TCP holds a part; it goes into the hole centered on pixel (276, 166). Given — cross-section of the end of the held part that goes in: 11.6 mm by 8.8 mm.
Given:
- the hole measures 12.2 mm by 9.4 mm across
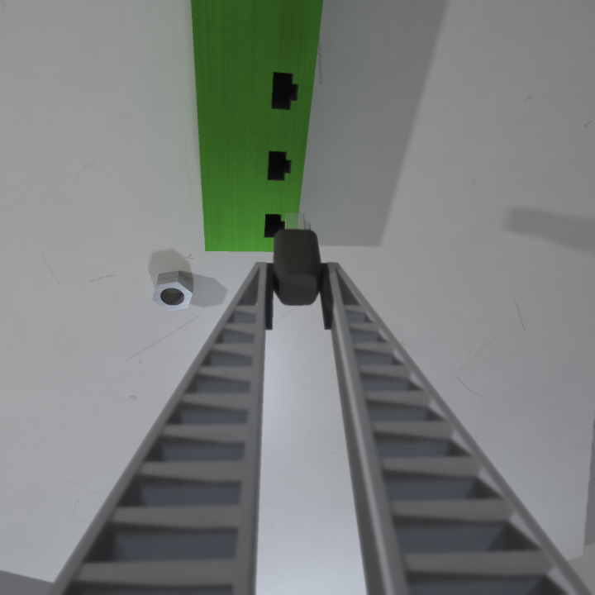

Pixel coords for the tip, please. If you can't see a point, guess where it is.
[294, 227]

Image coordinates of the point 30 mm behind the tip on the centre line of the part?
[296, 273]

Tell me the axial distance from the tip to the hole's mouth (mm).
32 mm

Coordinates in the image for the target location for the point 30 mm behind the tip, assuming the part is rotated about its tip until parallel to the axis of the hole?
[306, 278]

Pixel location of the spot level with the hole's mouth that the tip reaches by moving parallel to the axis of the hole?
[284, 187]

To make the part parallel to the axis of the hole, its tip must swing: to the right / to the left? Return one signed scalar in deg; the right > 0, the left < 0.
-4.6

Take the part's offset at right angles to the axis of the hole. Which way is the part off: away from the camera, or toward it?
away

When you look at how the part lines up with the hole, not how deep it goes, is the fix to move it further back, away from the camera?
No

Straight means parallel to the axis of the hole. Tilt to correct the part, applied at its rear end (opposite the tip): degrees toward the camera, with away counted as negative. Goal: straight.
-4.8°

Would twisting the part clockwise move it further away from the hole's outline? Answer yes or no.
No

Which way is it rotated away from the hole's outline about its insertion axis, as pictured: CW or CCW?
CCW

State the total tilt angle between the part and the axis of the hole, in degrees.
6.6°
